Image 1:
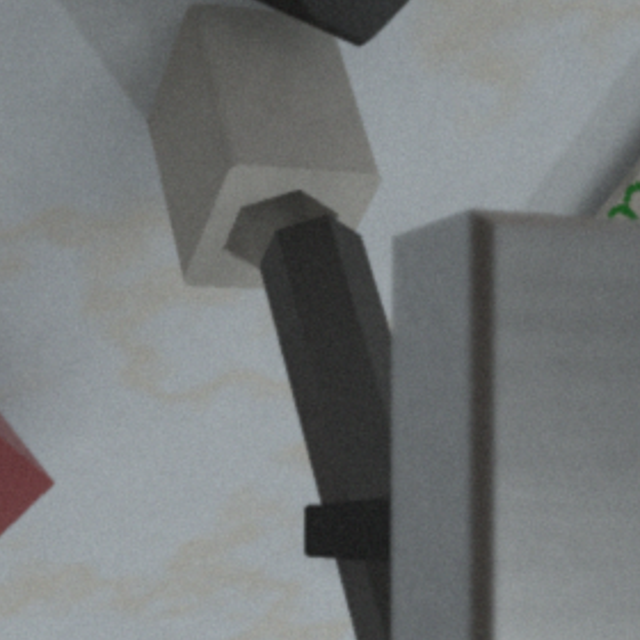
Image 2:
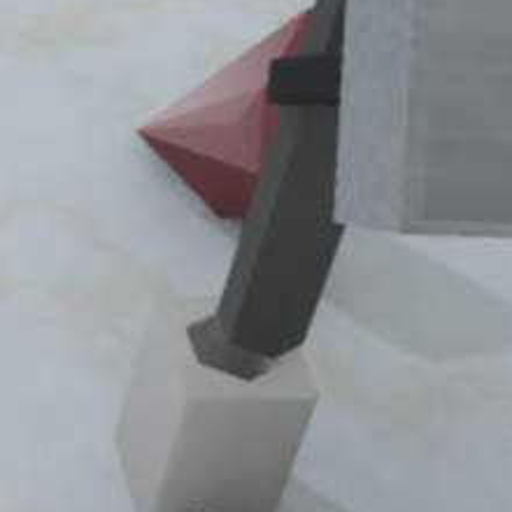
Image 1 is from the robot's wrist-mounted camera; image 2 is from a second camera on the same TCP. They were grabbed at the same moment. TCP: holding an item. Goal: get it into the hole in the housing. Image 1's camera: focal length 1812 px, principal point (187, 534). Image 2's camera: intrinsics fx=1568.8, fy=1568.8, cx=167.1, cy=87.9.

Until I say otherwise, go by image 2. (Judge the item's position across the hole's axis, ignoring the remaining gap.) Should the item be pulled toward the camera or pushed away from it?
pushed
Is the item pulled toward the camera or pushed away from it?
pulled
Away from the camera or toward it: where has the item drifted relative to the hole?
Toward it
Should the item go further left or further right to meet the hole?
left
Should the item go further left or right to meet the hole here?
left
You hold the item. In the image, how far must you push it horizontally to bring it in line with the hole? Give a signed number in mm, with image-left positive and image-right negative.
+3 mm
